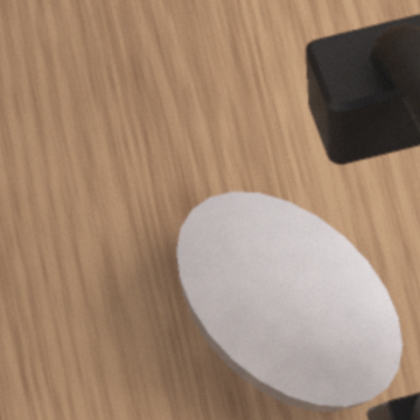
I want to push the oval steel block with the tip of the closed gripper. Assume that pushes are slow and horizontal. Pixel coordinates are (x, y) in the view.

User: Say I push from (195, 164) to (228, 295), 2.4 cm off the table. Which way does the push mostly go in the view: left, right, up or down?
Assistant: down

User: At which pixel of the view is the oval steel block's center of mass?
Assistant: (285, 305)

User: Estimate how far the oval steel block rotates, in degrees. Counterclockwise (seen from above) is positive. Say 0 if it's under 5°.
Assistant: 18
